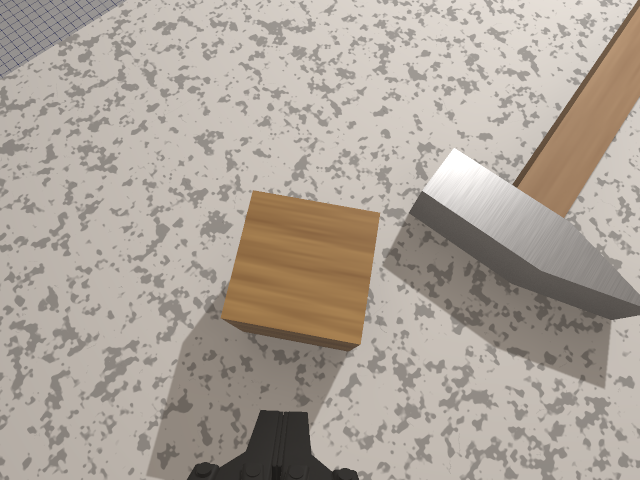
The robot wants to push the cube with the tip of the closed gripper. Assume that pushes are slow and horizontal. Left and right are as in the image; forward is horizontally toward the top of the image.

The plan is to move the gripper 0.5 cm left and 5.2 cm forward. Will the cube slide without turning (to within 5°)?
No
